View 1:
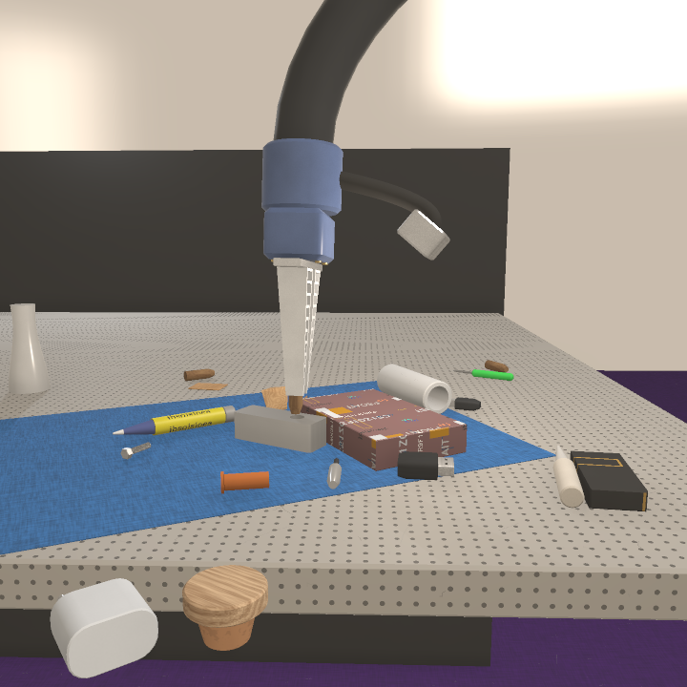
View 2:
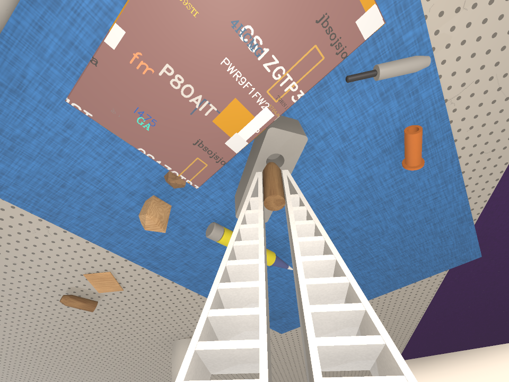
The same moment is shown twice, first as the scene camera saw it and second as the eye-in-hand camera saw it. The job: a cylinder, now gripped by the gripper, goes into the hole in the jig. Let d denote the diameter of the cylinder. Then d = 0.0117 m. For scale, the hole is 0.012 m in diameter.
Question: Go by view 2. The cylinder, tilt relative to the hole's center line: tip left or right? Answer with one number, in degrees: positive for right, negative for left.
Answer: 5.0
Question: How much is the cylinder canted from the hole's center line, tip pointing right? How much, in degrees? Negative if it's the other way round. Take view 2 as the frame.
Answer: 5.0
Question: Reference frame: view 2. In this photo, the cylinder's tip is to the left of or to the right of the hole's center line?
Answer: left
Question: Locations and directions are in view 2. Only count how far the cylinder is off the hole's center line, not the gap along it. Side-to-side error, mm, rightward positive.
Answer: -3.3 mm
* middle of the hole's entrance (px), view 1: (297, 417)
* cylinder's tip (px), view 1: (295, 413)
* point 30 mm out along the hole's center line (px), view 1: (296, 381)
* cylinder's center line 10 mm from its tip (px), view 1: (295, 401)
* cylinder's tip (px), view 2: (271, 166)
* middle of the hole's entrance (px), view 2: (275, 161)
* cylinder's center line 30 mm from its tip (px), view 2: (273, 196)
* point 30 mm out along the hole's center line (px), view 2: (283, 190)
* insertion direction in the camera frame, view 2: [-0.09, -0.64, 0.76]
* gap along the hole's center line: 2.0 mm
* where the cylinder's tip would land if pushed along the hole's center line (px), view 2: (270, 164)
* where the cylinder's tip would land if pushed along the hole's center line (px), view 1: (295, 415)
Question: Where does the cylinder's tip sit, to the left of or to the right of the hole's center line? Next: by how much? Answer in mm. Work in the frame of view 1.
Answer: left, 1.4 mm
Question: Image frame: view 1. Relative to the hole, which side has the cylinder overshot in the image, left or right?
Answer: Left
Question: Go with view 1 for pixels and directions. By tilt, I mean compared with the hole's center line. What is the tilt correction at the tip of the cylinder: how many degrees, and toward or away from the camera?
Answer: 4.9° away from the camera
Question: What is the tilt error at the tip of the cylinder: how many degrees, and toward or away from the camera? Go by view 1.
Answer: 4.9° toward the camera
